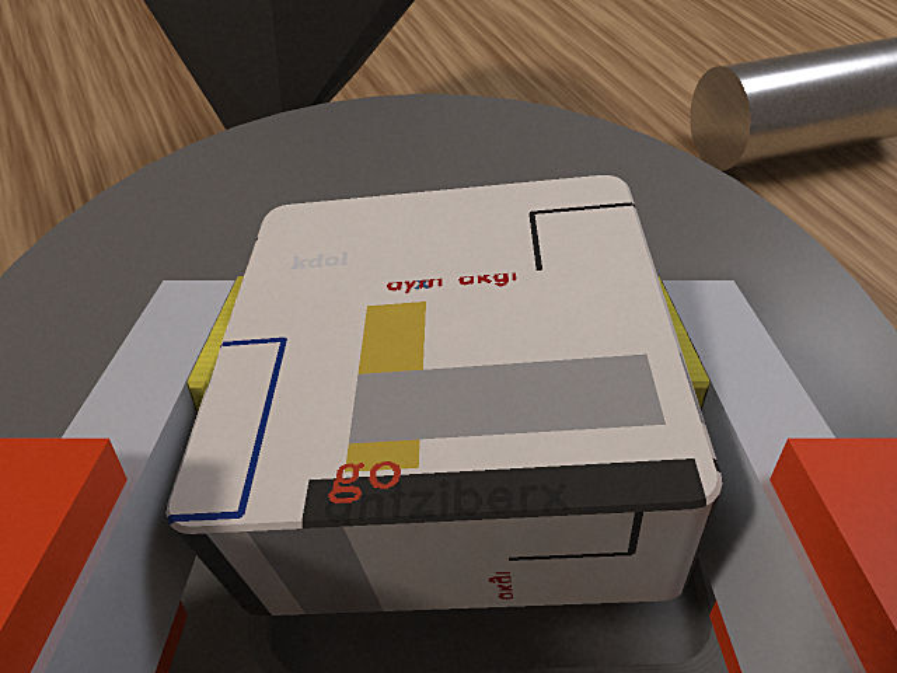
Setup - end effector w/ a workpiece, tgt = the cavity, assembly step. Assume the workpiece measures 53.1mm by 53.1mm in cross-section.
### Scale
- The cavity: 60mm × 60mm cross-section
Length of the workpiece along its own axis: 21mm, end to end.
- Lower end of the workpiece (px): (456, 421)
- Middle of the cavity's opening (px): (480, 450)
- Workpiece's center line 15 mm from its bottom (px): (444, 351)
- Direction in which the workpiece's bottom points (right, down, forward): [0.11, 0.69, 0.72]
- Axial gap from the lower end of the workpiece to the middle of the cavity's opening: 9 mm
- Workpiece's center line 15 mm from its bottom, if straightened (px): (457, 362)
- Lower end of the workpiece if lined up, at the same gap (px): (483, 422)
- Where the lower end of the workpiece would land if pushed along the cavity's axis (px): (456, 449)

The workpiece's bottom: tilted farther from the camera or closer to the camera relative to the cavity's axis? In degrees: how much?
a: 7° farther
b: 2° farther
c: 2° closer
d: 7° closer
d

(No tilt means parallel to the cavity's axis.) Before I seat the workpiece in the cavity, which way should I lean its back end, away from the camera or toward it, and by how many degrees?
Toward the camera, by 7 degrees.

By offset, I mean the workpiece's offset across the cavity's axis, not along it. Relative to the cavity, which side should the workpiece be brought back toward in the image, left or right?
Right

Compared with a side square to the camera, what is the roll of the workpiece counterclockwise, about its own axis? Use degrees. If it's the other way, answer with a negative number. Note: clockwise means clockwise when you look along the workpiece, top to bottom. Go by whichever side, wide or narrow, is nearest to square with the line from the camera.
-8

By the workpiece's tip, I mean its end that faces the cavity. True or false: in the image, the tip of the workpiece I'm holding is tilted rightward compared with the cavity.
True

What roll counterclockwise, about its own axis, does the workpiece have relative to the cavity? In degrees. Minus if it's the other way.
-2
